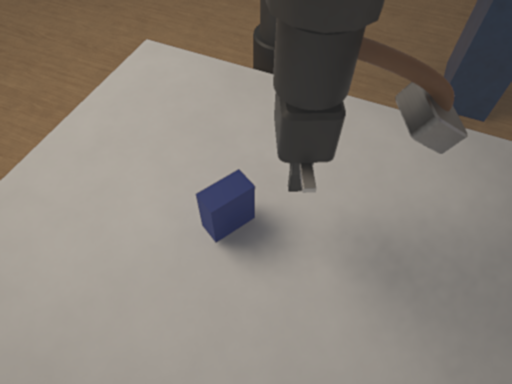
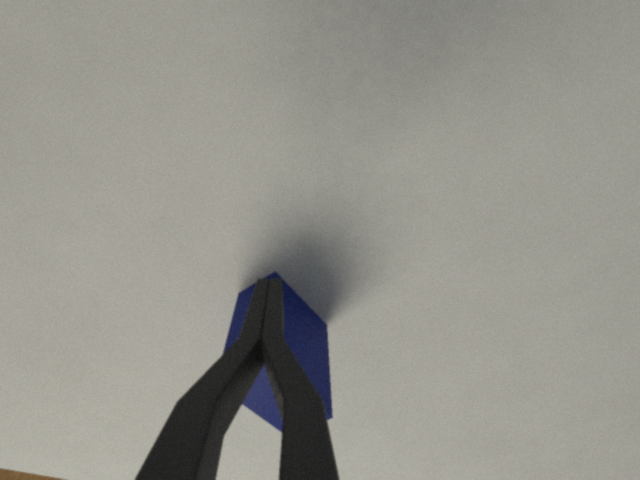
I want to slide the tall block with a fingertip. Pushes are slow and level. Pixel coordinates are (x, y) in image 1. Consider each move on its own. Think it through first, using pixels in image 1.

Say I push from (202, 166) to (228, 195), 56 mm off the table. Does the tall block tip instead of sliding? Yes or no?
Center of mass: (227, 206)
The push is 56 mm up, and the edge of the base is 14 mm past the center of mass.
Tipping takes table friction over about 0.2, and most tables have more.
Answer: Yes

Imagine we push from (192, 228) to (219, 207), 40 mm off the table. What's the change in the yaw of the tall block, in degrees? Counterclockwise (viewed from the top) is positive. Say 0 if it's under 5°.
Center of mass: (227, 206)
The line of the push goes through the center of mass.
That leaves almost no lever to turn it.
Answer: 0

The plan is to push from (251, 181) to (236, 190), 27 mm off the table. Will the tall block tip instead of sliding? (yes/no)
Center of mass: (227, 206)
The push is 27 mm up, and the edge of the base is 29 mm past the center of mass.
Tipping takes table friction over about 1.1, and most tables have less.
Answer: no
